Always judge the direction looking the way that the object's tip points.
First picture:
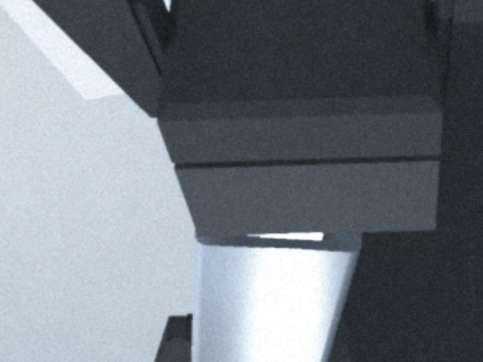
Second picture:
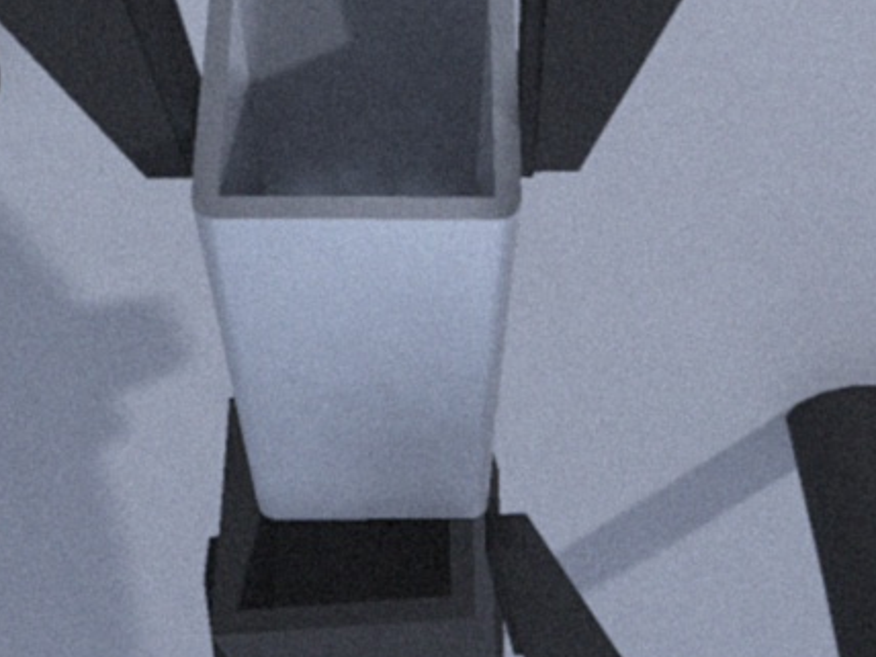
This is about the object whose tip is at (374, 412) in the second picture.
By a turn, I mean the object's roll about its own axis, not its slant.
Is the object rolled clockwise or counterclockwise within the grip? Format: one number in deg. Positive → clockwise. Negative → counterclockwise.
0.1
